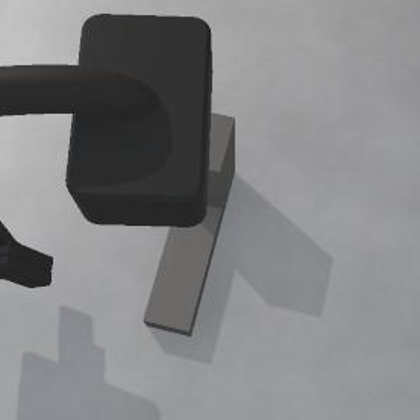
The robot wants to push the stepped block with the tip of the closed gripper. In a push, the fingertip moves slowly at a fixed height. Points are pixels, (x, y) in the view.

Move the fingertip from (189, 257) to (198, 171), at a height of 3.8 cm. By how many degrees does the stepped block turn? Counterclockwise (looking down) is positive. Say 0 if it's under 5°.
0
